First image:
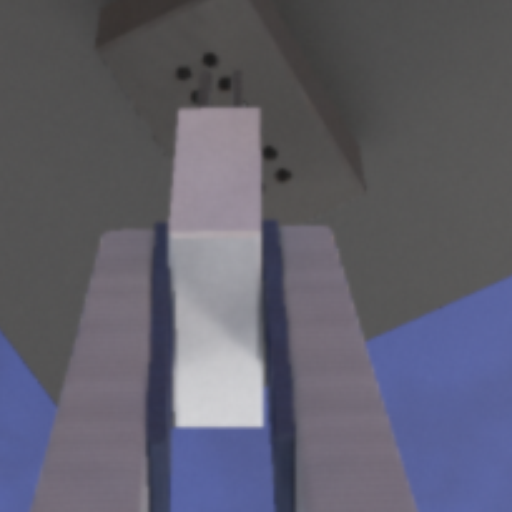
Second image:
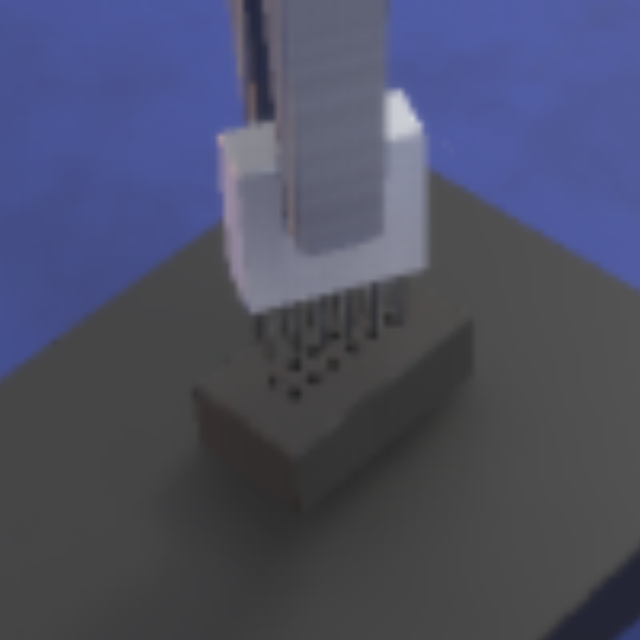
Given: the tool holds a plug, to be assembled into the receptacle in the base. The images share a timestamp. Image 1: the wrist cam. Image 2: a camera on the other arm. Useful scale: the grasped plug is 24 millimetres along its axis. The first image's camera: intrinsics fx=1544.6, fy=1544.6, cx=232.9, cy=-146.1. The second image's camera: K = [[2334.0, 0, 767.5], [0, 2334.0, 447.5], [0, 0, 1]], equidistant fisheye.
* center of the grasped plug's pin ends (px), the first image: (223, 143)
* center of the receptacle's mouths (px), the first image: (233, 125)
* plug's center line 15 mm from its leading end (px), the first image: (219, 255)
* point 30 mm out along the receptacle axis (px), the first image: (240, 365)
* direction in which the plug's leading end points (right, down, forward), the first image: [0.01, -0.37, 0.93]
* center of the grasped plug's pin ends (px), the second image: (331, 331)
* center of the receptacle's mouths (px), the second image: (333, 349)
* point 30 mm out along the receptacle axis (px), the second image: (314, 92)
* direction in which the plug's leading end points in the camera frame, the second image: [-0.09, 0.66, 0.74]
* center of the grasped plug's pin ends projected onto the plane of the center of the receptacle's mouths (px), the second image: (333, 356)
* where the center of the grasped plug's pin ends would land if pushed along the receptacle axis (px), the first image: (222, 123)
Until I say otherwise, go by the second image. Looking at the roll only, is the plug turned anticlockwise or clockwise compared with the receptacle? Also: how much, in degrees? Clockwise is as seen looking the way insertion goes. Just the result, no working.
28 deg clockwise
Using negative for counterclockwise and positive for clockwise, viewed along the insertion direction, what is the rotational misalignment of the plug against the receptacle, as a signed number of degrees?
+28°
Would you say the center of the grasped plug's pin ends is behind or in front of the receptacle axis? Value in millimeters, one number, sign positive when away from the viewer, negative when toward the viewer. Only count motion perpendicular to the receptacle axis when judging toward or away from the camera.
-1
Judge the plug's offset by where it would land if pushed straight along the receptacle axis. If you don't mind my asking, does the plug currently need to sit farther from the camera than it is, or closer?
farther
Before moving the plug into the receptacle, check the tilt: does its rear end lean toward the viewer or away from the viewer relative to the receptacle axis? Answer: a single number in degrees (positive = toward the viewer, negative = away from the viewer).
1
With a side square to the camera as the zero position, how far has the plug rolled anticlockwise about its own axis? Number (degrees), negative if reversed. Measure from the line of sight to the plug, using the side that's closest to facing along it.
15
